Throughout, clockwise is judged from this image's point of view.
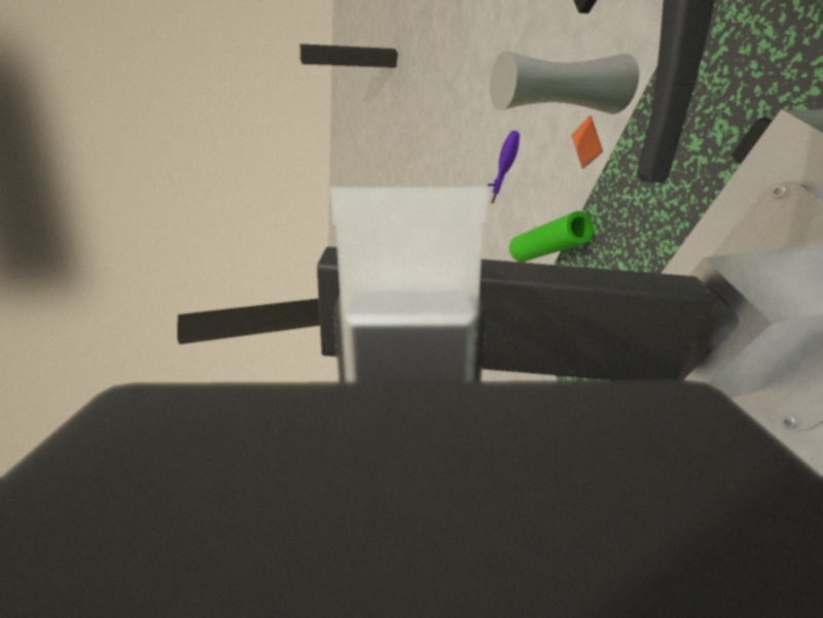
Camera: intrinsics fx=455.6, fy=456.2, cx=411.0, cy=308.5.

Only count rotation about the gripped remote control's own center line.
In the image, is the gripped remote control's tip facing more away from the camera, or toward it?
Away

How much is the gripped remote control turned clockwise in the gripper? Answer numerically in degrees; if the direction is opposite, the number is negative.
10
